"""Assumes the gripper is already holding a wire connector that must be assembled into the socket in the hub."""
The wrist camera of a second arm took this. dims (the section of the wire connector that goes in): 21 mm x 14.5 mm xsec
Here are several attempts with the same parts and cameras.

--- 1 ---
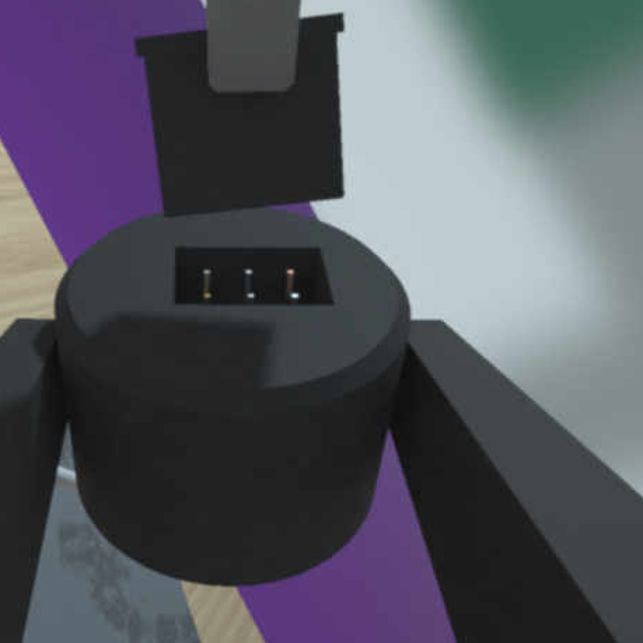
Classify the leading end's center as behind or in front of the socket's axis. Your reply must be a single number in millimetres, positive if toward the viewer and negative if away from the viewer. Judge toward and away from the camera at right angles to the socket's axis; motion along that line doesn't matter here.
3

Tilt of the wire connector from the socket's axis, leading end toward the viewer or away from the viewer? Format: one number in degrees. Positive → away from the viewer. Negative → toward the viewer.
-16

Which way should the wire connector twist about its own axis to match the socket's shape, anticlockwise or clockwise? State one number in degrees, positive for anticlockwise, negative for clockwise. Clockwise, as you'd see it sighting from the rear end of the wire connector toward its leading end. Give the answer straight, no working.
0

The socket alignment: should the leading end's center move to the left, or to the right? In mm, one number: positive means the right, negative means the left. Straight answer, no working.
1
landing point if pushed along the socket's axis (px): (245, 287)

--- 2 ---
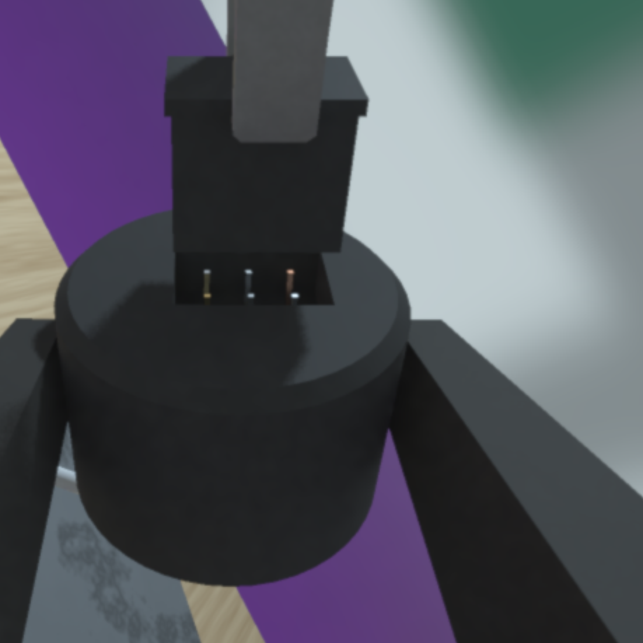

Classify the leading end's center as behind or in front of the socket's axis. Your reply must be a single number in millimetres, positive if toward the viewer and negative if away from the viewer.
0

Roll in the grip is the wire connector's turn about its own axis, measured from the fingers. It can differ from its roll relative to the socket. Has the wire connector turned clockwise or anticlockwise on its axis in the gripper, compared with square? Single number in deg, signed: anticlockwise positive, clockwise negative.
0

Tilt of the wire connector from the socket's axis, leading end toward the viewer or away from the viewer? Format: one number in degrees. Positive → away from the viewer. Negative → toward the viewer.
0

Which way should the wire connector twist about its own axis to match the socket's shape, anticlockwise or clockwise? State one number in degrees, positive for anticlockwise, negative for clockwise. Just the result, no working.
0

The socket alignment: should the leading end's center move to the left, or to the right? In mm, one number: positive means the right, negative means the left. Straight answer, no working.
0
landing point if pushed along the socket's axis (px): (250, 274)

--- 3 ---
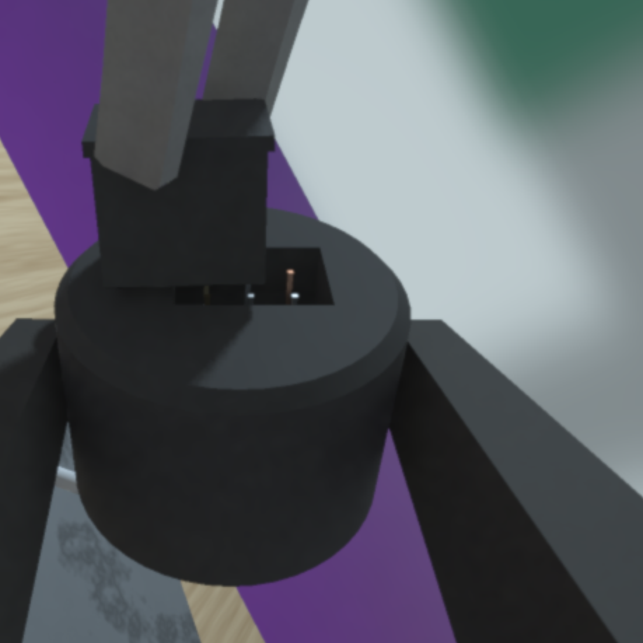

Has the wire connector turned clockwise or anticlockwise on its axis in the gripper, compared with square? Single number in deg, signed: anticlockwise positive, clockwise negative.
30

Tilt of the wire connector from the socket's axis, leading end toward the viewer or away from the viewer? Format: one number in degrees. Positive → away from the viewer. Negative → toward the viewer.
-4

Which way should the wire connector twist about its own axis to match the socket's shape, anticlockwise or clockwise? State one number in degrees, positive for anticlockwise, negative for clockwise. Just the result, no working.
-1

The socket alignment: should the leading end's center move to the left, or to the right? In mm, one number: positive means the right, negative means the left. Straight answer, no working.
9
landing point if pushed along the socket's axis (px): (184, 273)

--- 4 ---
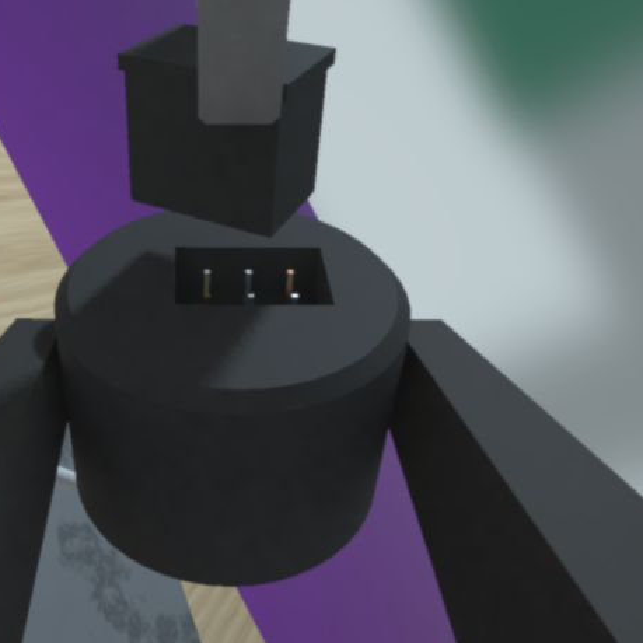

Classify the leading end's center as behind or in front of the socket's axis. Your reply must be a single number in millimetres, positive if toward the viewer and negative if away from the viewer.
-6

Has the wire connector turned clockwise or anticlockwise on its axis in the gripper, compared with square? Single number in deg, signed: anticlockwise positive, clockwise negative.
-29

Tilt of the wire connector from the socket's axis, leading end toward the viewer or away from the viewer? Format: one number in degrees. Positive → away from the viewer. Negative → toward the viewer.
0

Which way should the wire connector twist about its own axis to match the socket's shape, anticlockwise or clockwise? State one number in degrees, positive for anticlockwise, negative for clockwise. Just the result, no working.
29

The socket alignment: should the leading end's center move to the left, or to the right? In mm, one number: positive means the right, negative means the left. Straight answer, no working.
4
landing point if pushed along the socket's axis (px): (221, 252)

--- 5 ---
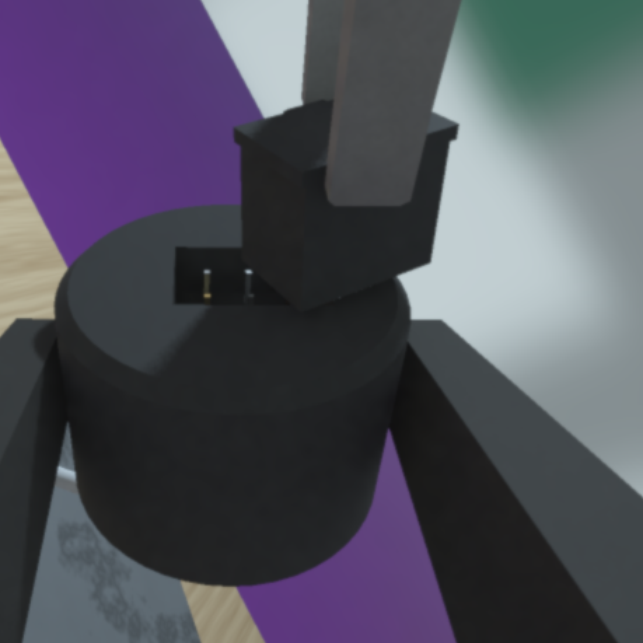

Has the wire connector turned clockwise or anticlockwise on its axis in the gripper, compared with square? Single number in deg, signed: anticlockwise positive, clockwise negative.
28

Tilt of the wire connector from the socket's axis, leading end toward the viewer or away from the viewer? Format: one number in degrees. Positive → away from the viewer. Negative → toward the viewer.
1

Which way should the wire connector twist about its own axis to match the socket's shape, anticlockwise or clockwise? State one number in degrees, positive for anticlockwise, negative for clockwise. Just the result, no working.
-28

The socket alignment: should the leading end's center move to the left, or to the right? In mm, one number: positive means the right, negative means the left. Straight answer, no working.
-11
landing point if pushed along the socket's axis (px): (333, 274)
